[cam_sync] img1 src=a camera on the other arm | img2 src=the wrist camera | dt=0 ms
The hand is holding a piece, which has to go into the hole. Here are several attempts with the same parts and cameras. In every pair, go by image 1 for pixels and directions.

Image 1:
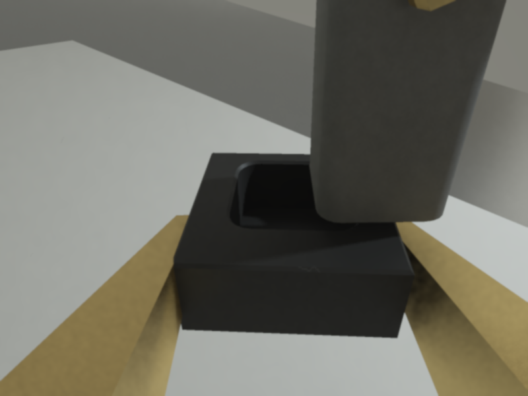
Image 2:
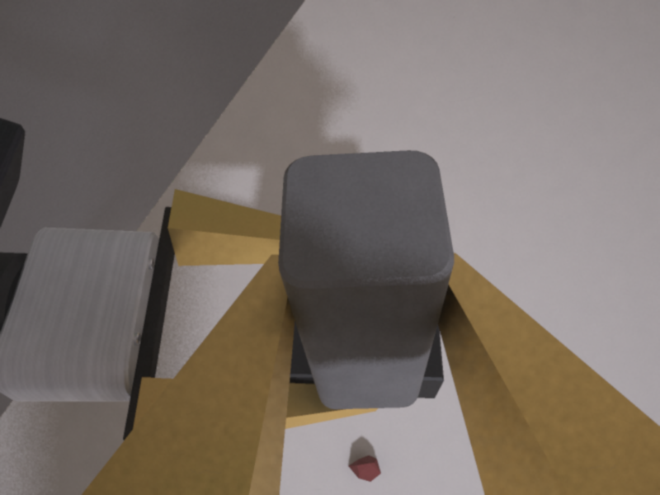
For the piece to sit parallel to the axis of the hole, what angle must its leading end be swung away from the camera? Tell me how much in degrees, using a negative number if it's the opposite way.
-2

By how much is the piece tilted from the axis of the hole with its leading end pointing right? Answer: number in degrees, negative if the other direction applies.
1
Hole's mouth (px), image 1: (293, 190)
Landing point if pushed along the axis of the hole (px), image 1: (368, 195)

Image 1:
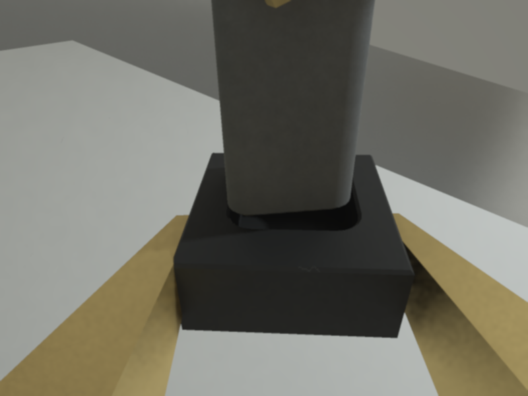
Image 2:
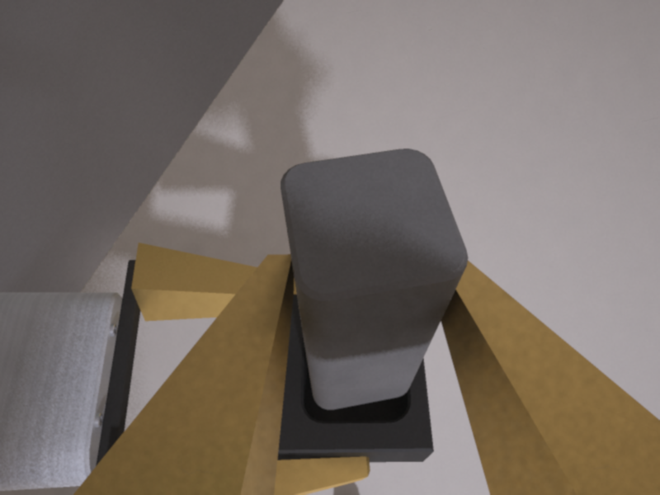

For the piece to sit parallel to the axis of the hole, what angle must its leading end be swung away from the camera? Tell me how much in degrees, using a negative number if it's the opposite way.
0

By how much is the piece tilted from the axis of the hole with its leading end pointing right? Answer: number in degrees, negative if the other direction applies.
0

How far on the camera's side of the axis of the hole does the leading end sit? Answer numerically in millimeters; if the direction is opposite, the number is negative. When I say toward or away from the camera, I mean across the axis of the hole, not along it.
-0.1
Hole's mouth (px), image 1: (293, 190)
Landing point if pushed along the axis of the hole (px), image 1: (283, 190)

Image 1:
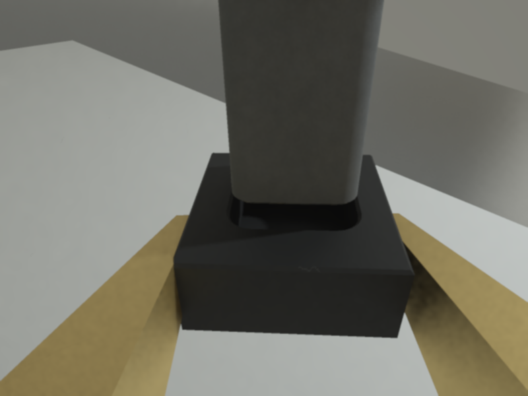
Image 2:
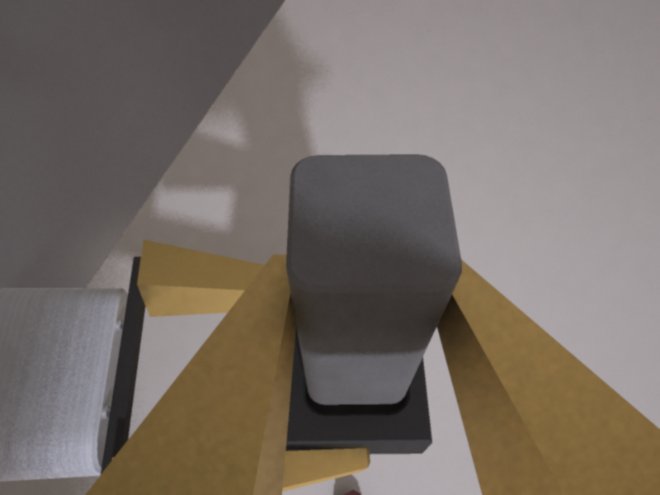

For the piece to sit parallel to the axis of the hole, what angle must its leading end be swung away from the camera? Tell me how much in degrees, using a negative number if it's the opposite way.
0

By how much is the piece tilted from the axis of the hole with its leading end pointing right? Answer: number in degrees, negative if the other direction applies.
0

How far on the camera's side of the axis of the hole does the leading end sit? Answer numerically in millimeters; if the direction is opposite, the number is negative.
0.0
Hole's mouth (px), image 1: (293, 190)
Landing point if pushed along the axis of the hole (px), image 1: (293, 190)

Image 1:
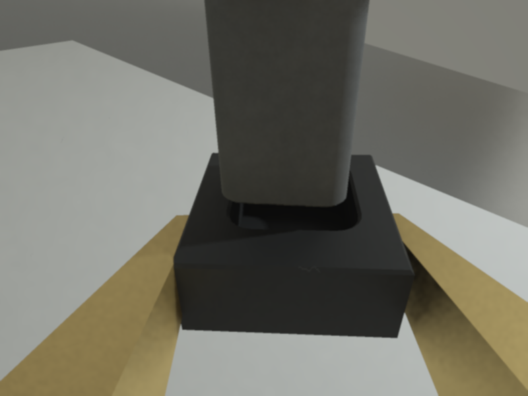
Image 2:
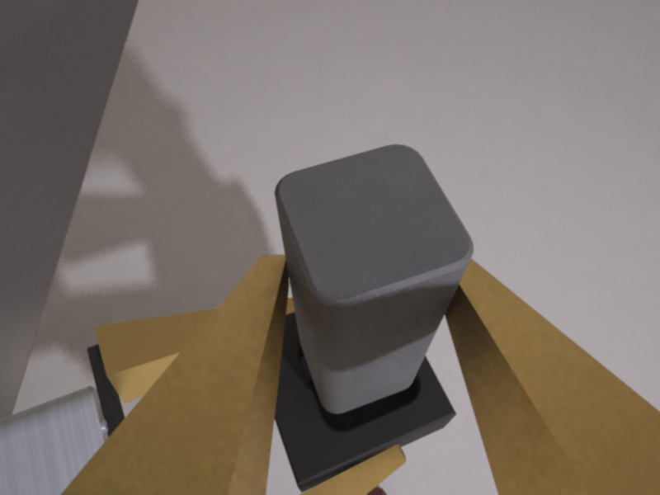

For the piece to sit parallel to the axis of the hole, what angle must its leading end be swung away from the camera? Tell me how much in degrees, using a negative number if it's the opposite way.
0

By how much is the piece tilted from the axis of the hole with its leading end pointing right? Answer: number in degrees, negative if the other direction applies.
0

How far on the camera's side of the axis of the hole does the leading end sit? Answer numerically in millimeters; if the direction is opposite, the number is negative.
-0.1
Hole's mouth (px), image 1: (293, 190)
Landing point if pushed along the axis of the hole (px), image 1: (285, 190)

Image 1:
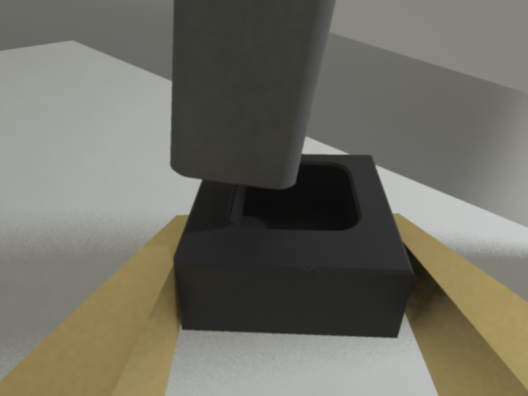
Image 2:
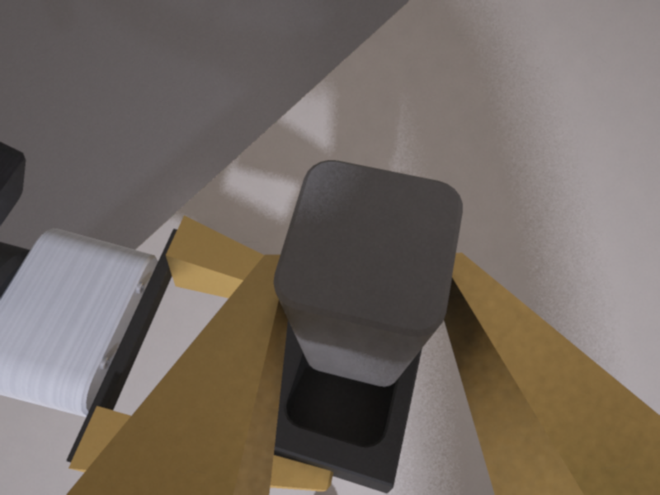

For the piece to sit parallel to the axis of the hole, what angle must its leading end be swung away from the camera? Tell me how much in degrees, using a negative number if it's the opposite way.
1

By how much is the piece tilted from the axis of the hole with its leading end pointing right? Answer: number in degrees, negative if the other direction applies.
-9

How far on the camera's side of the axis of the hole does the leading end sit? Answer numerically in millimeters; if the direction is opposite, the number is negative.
-2.4
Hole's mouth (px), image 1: (293, 190)
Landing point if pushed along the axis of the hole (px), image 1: (238, 187)

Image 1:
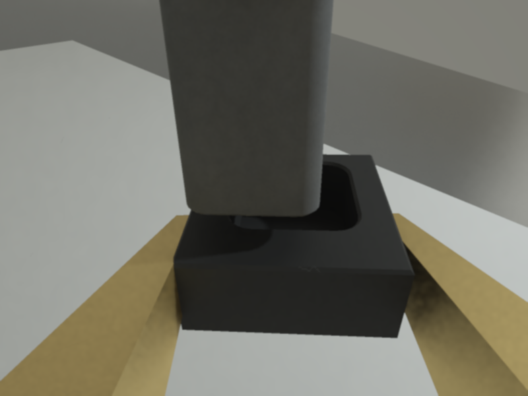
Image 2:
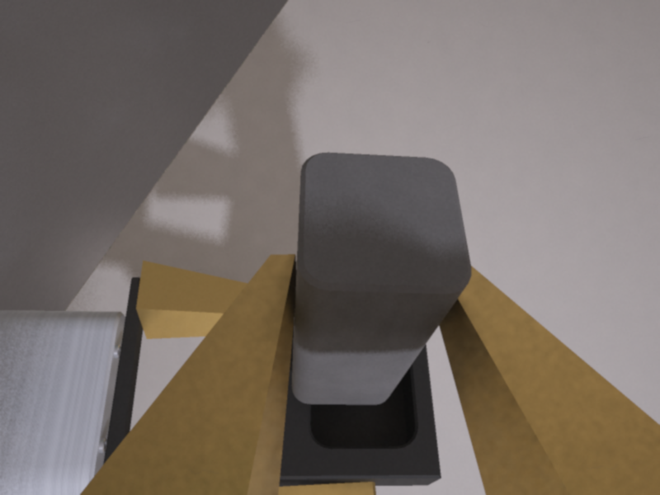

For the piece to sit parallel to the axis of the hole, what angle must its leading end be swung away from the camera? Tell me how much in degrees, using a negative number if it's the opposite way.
3

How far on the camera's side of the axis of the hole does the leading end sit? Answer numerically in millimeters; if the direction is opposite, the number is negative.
8.2
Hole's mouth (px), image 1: (293, 190)
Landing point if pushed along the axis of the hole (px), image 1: (256, 204)
